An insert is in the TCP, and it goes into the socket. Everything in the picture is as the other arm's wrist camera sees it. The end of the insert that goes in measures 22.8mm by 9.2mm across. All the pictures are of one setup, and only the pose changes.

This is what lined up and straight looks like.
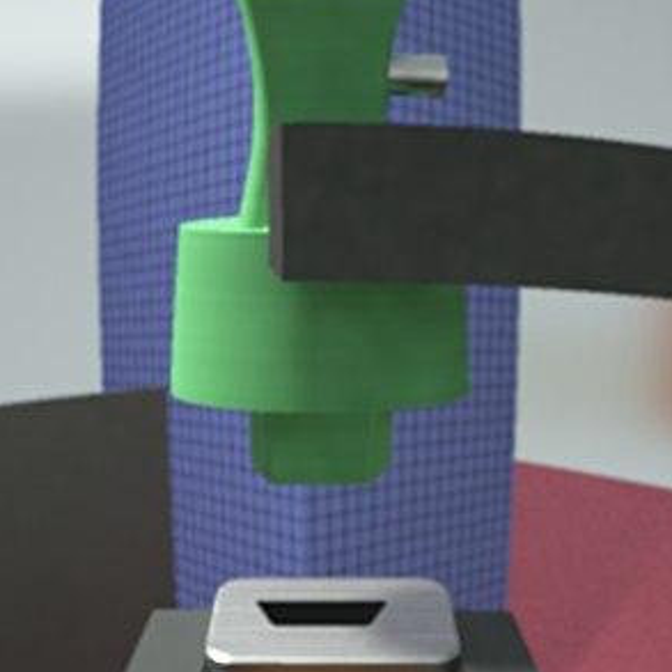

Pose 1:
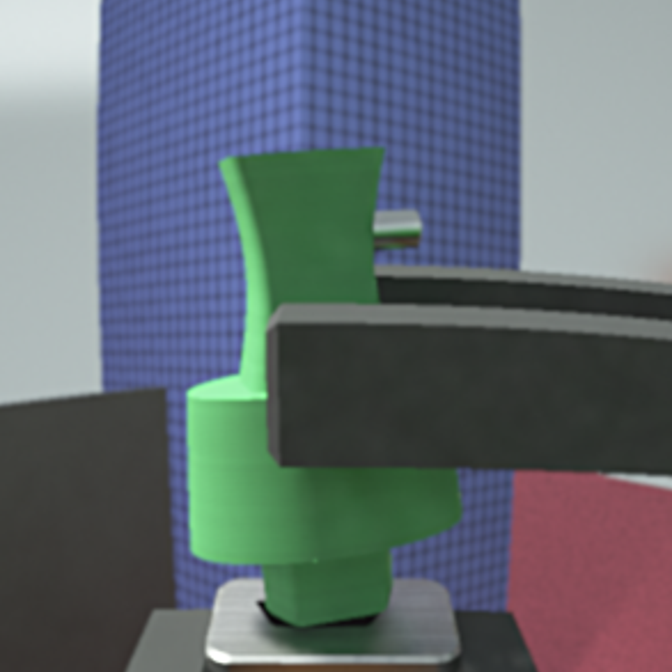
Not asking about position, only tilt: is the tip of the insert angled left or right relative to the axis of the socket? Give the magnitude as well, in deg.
4° right
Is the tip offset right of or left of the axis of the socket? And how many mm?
2.5 mm right
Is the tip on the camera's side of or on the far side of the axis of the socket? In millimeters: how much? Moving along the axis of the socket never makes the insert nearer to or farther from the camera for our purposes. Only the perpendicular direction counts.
0.4 mm to the camera's side
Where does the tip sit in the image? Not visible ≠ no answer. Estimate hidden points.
[336, 608]
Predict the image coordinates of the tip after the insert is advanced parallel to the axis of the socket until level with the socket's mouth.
[335, 614]

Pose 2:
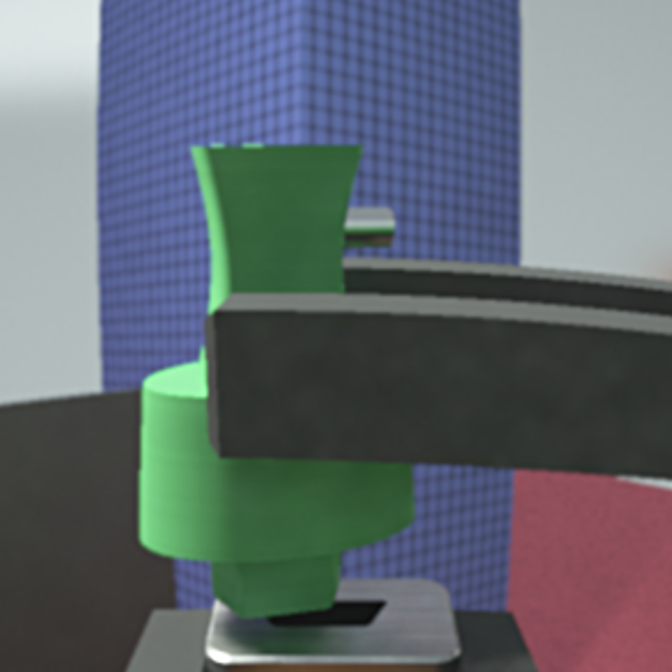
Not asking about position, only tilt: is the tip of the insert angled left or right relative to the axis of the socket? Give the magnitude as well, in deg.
0°
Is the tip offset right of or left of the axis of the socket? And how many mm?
6.7 mm left
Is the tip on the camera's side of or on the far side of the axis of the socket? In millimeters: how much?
0.6 mm to the far side
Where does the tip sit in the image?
[282, 600]
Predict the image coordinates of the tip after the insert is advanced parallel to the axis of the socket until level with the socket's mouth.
[282, 612]

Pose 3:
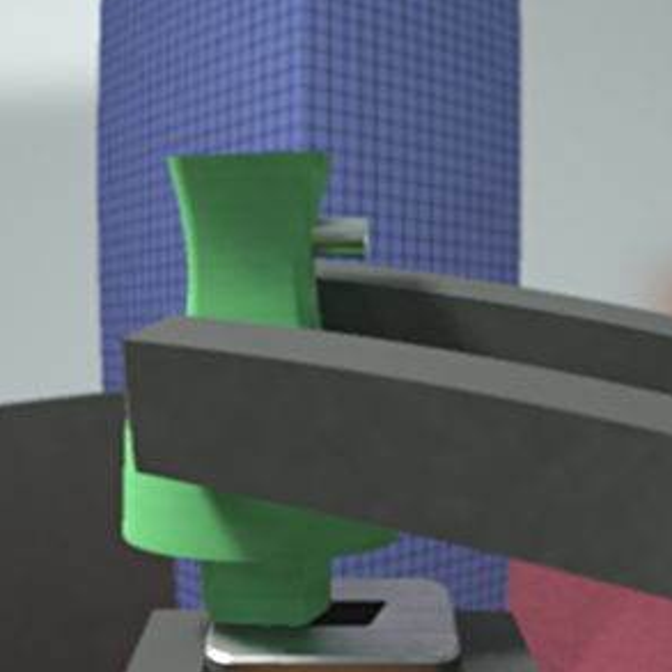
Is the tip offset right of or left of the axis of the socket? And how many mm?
10.1 mm left
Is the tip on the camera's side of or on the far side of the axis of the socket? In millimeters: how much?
0.9 mm to the camera's side
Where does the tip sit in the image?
[262, 613]
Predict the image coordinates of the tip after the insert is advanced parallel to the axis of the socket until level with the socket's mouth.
[262, 617]

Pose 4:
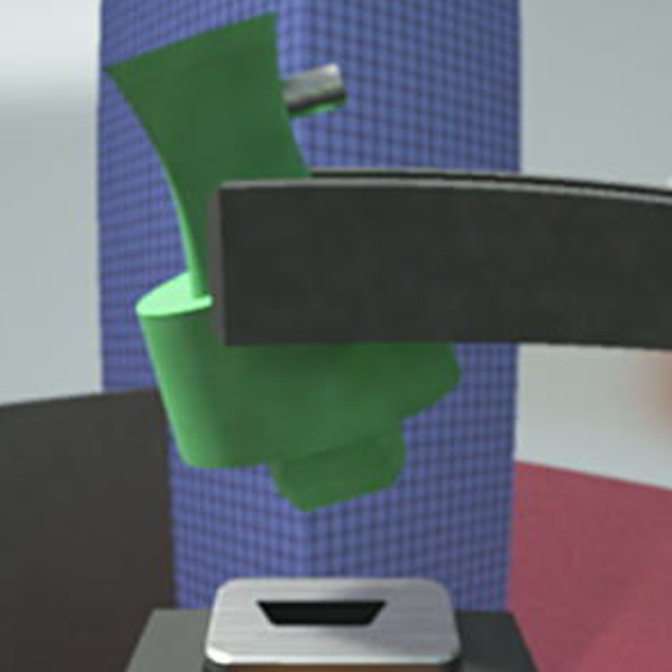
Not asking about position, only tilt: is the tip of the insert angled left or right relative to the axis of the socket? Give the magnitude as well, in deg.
16° right
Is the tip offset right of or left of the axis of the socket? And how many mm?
3.9 mm right
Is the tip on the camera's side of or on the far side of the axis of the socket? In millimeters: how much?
3.6 mm to the far side
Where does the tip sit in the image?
[344, 487]
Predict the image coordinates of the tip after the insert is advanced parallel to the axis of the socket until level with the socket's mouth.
[343, 602]
